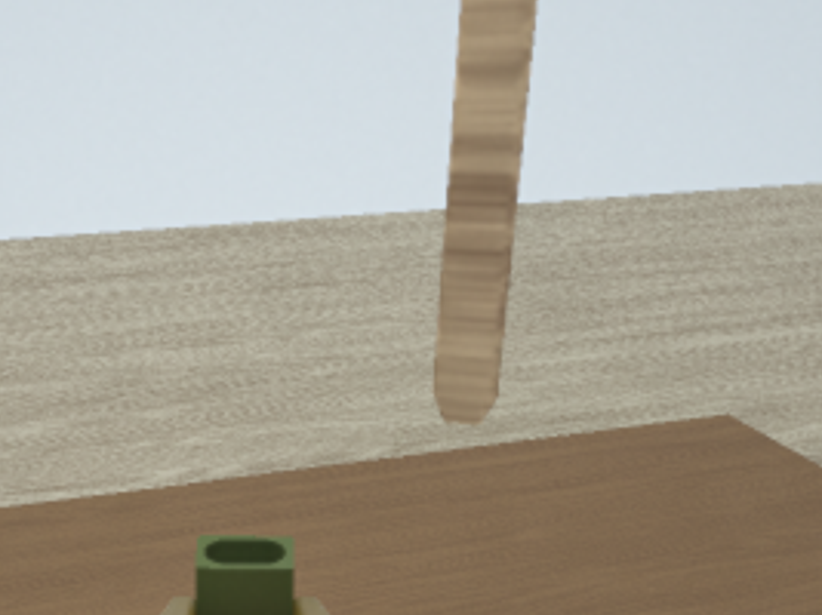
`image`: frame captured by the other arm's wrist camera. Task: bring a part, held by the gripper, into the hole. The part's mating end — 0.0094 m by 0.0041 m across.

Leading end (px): [462, 421]
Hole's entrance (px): [245, 551]
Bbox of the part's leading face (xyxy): [443, 418, 482, 425]
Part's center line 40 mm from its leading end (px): [489, 114]
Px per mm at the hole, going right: 6.3
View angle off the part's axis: 74°
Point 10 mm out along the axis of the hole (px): [245, 495]
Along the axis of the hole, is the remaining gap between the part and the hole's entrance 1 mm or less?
No
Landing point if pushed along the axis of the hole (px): [445, 553]
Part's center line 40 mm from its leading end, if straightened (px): [502, 118]
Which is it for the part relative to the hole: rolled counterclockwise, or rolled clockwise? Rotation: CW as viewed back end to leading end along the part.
Clockwise
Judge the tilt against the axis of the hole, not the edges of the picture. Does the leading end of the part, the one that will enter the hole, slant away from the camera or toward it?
toward
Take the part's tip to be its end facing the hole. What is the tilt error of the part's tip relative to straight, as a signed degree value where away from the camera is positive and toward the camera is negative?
-8°
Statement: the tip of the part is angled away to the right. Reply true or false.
true
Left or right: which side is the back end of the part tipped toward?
Left
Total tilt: 8°
